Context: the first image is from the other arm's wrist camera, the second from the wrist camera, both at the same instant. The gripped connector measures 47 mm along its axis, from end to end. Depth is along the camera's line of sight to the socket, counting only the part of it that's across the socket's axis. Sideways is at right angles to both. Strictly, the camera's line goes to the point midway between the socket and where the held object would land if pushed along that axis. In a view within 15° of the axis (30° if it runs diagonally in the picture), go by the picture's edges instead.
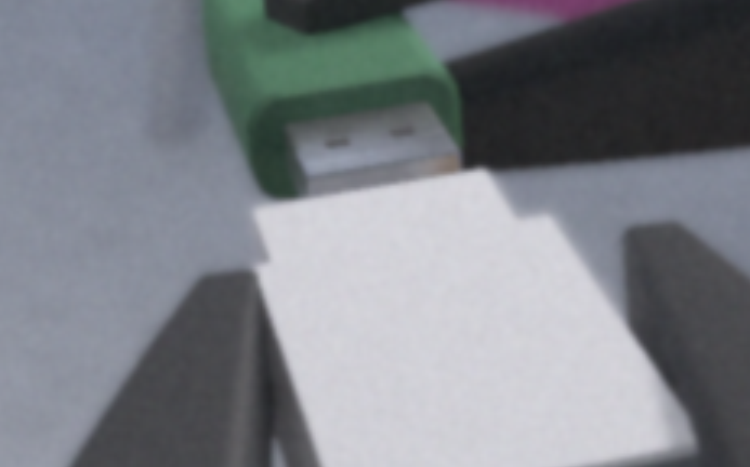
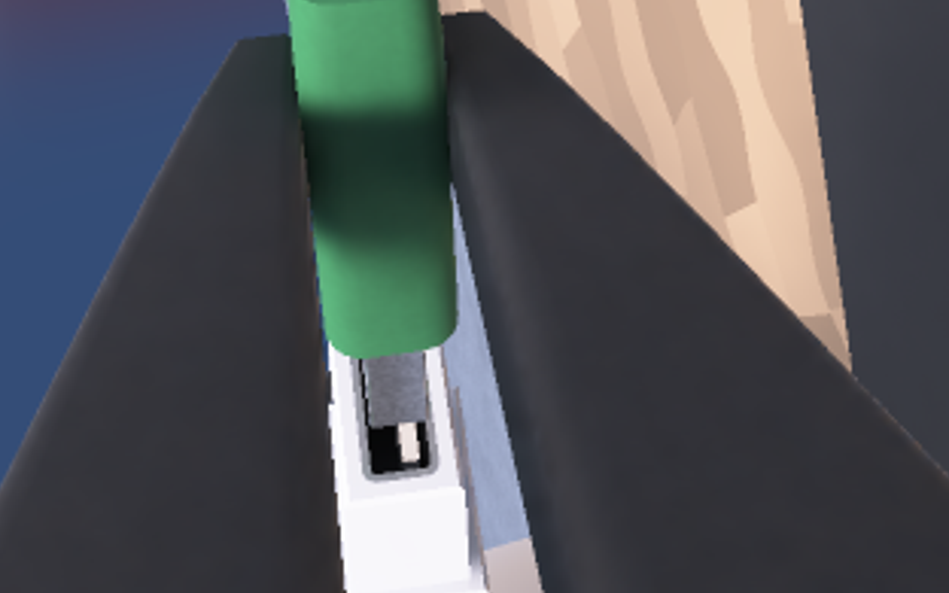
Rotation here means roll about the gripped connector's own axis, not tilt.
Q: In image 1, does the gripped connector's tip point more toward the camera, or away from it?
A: toward
